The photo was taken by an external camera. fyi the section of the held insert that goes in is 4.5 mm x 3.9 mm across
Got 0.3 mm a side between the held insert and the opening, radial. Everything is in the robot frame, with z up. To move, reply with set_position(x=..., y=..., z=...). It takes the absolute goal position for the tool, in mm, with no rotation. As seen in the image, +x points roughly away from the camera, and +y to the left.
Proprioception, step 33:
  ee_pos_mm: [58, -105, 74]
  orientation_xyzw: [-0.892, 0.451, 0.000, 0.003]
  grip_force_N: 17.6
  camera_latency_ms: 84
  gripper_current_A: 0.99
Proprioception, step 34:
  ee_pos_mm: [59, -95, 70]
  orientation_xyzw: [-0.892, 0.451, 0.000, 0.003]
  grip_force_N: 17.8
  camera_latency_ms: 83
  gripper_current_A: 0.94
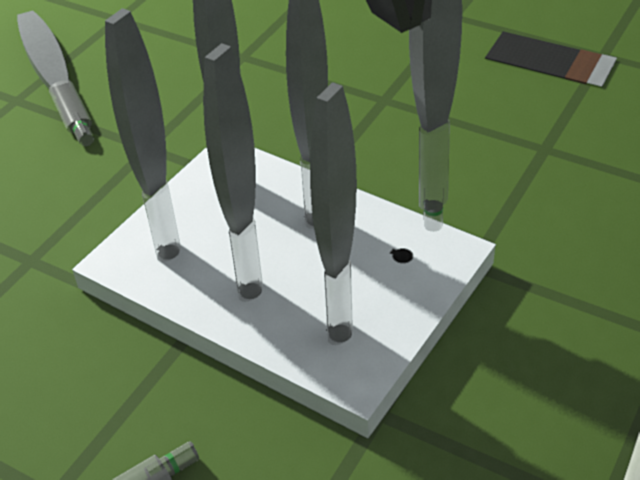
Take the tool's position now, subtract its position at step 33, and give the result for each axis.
[1, 10, -4]
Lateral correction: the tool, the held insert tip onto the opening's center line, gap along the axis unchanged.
set_position(x=62, y=-89, z=70)
